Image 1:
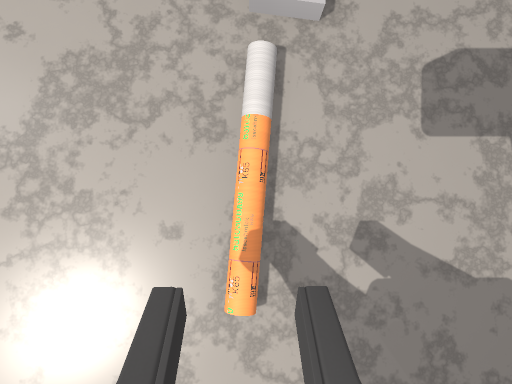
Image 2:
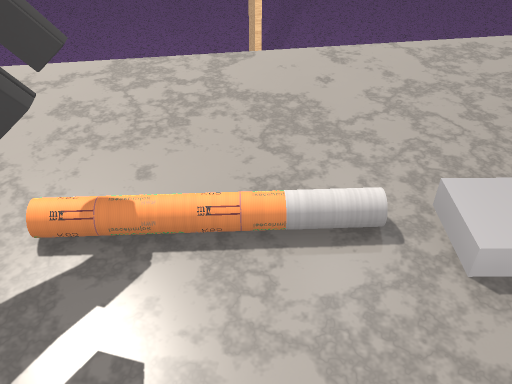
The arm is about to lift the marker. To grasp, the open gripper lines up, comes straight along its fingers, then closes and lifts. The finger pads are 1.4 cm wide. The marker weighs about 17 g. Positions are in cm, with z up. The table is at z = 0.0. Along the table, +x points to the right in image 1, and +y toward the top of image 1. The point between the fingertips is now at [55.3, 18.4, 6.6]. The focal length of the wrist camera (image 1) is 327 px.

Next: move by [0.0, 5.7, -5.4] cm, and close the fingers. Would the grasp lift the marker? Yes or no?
Yes

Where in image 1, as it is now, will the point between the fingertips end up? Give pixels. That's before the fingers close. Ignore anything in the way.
[243, 163]

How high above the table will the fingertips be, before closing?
1.2 cm

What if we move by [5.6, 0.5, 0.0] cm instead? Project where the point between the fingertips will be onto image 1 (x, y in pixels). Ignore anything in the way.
[406, 284]

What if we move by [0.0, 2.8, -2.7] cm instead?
[241, 218]
